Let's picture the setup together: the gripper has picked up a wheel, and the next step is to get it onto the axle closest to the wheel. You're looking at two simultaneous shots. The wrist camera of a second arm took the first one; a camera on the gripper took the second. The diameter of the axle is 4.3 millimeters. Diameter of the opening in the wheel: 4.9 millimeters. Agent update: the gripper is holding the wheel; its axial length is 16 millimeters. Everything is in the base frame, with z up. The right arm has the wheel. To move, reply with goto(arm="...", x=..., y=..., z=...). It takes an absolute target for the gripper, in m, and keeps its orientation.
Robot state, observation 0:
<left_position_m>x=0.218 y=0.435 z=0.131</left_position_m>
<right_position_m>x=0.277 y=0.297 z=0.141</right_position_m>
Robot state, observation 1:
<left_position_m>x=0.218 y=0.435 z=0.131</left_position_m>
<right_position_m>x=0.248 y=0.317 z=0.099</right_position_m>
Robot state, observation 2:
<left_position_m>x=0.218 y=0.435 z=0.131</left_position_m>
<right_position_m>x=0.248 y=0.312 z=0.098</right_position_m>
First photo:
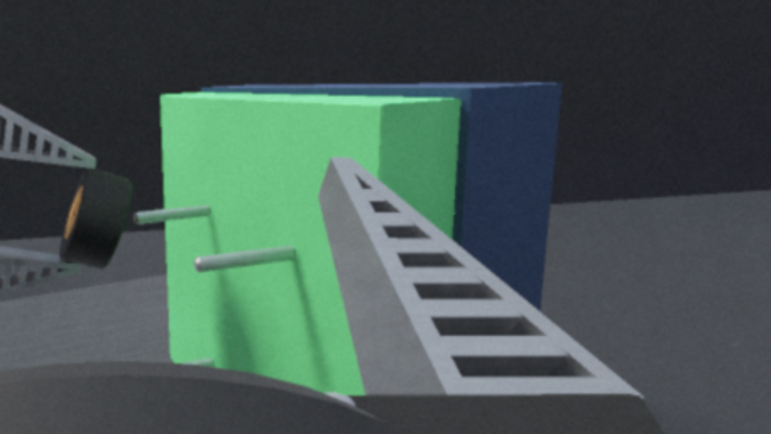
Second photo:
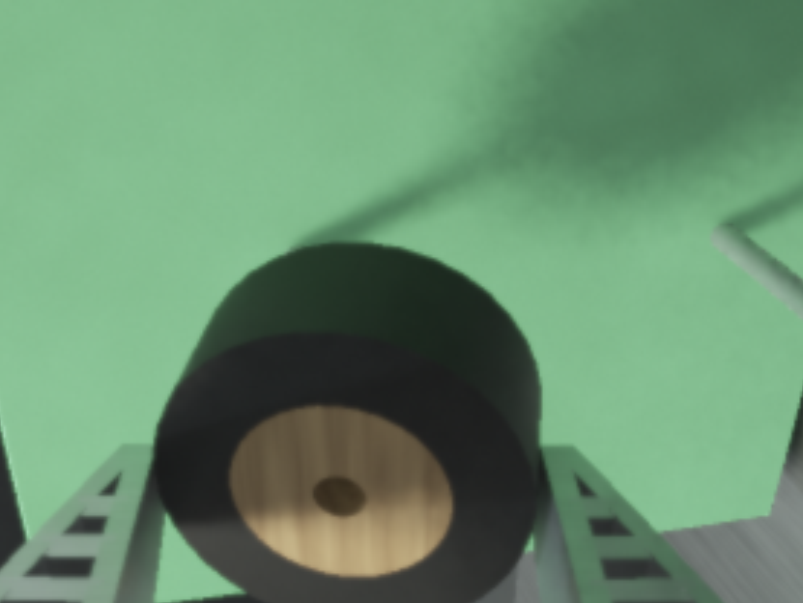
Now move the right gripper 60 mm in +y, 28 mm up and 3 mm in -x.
goto(arm="right", x=0.245, y=0.372, z=0.126)
